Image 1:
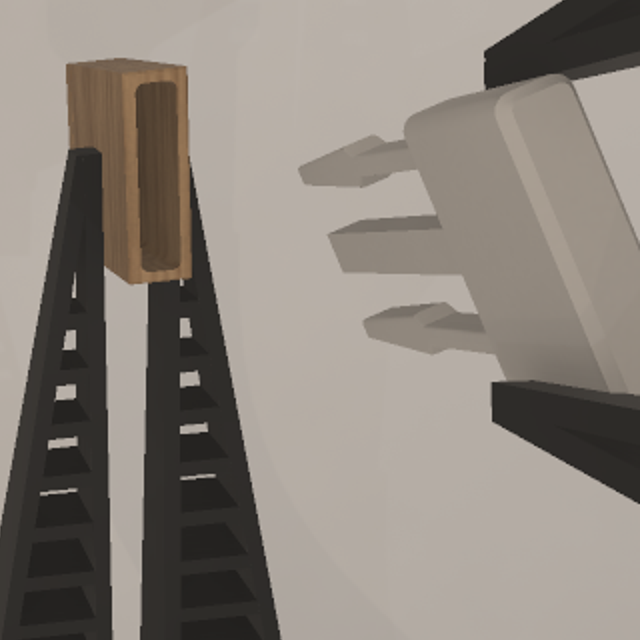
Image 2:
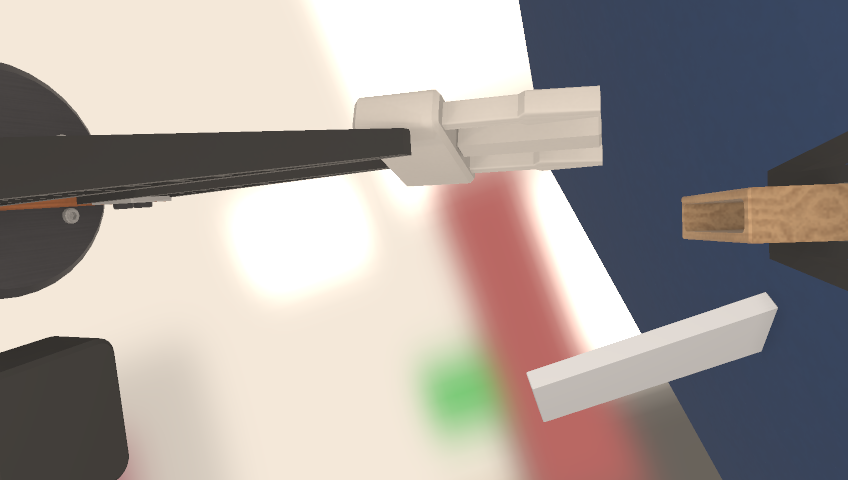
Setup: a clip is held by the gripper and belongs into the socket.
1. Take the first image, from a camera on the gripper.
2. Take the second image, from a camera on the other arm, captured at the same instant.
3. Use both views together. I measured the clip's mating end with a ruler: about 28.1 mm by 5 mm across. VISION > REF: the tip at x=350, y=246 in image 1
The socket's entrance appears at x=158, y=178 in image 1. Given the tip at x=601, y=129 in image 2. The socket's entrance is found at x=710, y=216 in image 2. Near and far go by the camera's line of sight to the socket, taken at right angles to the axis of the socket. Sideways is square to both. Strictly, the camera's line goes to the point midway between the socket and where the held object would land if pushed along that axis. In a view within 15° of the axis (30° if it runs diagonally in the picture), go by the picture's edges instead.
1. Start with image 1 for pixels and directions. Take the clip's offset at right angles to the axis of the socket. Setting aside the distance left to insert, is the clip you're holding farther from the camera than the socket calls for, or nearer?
Farther
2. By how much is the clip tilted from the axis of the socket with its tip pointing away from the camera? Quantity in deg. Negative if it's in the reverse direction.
5.7
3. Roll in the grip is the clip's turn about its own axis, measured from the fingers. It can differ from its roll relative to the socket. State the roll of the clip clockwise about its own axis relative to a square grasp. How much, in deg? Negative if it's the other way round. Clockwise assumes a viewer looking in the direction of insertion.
-21.4
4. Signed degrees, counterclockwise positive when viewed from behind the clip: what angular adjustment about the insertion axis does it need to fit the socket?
-17.1
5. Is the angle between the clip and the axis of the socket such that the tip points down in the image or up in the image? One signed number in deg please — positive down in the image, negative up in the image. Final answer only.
11.2
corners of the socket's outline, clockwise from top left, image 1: x=135, y=84, x=176, y=79, x=181, y=268, x=141, y=273
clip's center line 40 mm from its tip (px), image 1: x=554, y=241
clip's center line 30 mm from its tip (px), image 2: x=452, y=141
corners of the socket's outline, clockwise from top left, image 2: x=684, y=204, x=744, y=198, x=744, y=233, x=684, y=231
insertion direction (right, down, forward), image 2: [0.99, -0.03, -0.10]
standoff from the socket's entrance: 23 mm
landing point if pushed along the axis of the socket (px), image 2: x=725, y=122
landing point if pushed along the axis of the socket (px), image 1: x=274, y=216
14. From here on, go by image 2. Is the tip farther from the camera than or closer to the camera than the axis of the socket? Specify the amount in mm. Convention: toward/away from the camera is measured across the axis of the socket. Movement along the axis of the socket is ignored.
closer, 7 mm
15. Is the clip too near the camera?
Yes
